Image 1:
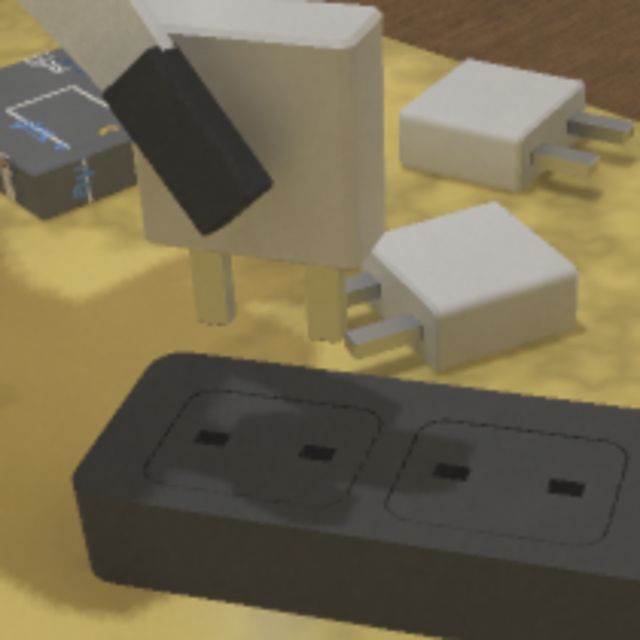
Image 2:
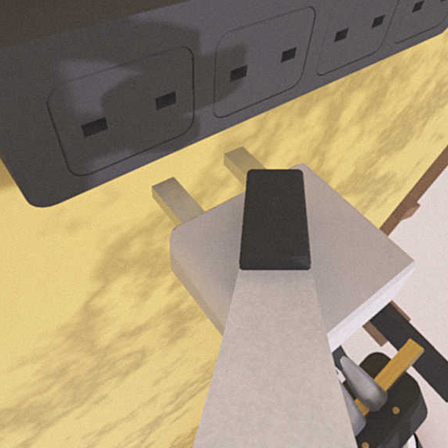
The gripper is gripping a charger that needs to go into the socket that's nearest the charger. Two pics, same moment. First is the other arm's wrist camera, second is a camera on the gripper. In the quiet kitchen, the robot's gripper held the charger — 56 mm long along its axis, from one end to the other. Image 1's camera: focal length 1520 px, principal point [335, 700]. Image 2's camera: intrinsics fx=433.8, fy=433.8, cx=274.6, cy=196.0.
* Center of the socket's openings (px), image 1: [264, 445]
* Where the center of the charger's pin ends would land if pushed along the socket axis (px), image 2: [145, 110]
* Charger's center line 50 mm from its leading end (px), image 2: [330, 308]
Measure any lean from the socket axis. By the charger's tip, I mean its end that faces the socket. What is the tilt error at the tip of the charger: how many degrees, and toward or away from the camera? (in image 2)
2° away from the camera
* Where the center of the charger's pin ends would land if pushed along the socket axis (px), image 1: [283, 450]
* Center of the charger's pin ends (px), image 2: [198, 169]
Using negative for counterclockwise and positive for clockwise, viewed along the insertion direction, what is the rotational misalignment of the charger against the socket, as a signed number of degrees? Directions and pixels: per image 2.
+3°
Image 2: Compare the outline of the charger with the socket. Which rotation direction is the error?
Clockwise
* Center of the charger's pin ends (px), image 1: [272, 329]
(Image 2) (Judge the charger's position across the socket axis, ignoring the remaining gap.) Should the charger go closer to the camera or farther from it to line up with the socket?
Closer
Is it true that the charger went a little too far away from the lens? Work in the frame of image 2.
Yes
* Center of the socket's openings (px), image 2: [131, 113]
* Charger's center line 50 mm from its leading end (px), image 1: [251, 50]
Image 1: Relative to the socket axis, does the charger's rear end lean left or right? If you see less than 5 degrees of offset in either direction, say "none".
none
